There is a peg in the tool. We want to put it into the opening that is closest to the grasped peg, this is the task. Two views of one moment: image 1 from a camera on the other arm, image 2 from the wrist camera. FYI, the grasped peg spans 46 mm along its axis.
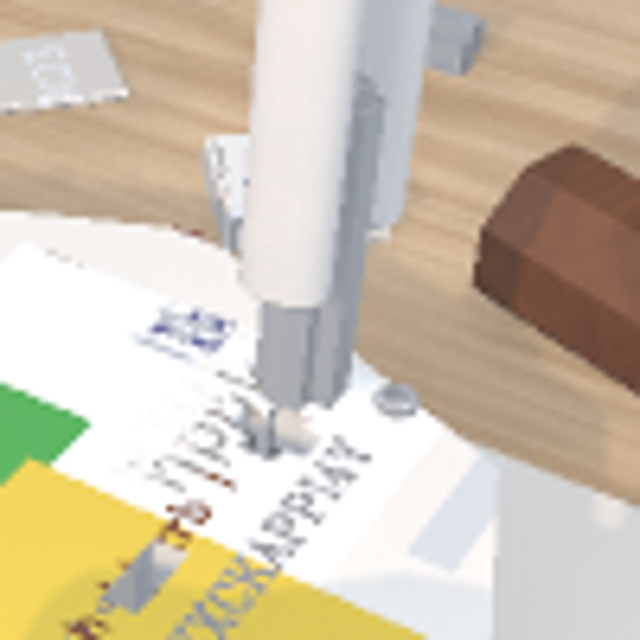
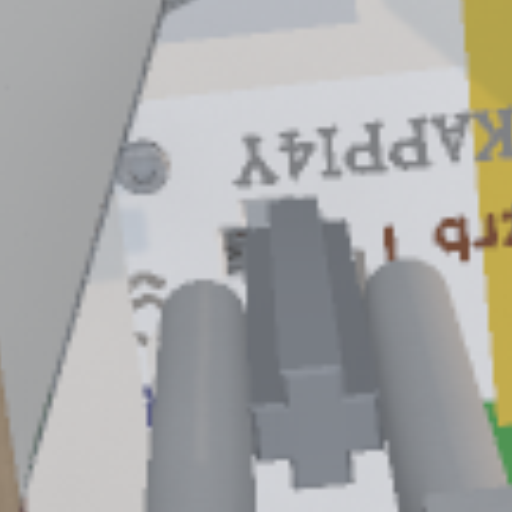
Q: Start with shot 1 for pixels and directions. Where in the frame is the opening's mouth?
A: (275, 427)
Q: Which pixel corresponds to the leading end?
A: (300, 386)
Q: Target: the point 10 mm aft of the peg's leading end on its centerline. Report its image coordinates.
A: (307, 328)
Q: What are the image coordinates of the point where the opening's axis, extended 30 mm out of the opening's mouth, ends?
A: (293, 255)
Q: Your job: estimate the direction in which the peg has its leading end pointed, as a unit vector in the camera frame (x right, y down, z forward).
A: [0.03, 0.74, 0.67]
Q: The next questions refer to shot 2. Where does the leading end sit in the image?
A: (297, 246)
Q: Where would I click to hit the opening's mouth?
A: (272, 248)
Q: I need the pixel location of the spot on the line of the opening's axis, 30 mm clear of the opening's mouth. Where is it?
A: (280, 352)
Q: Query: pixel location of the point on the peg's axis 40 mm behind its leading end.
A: (314, 401)
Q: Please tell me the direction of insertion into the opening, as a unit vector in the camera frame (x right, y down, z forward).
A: [-0.01, -0.23, 0.97]
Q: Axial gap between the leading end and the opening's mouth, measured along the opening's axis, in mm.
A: 11.7 mm
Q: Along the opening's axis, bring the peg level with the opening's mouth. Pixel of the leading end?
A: (293, 210)
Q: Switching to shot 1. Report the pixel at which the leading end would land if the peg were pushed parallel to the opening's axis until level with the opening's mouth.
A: (293, 450)
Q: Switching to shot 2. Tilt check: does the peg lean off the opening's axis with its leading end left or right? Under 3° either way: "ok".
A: ok
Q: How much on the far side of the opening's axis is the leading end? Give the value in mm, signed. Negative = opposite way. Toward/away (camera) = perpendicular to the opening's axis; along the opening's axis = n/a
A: -4.4
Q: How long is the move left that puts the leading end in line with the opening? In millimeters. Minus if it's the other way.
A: 2.8
